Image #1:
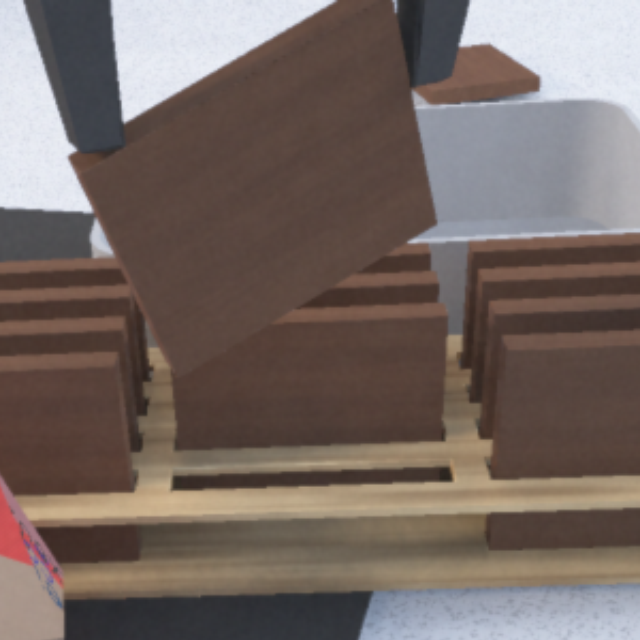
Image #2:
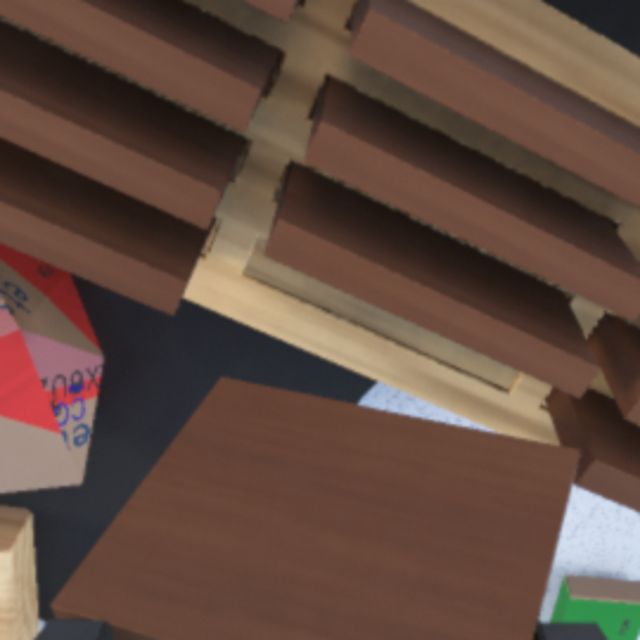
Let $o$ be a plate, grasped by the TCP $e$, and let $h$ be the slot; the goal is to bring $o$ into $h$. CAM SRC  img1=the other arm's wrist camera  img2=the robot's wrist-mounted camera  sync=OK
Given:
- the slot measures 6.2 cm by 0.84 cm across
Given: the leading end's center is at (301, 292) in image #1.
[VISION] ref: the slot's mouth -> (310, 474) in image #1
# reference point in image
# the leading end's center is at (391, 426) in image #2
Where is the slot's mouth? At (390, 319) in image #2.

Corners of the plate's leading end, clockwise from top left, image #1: (164, 360), (419, 209), (437, 225), (178, 379)
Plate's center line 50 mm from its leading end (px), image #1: (230, 80)
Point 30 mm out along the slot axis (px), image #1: (308, 353)
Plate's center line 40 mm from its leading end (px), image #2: (297, 614)
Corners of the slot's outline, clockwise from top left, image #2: (257, 237), (530, 362), (509, 393), (241, 275)
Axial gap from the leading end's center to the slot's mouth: 43.7 mm
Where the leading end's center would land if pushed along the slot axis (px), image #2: (385, 316)
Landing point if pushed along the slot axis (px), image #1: (305, 474)
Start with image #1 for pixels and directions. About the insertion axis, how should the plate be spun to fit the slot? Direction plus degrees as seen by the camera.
CW 25°
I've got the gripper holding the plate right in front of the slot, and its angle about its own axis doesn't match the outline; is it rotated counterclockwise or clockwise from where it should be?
It's rotated 25° counterclockwise from where it should be.
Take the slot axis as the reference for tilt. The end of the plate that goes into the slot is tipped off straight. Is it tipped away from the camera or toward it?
away
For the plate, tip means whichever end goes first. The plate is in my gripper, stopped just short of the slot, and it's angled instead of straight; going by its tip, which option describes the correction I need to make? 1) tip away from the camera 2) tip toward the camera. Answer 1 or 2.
2
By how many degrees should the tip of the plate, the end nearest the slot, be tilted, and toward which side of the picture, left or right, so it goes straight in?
13° to the left
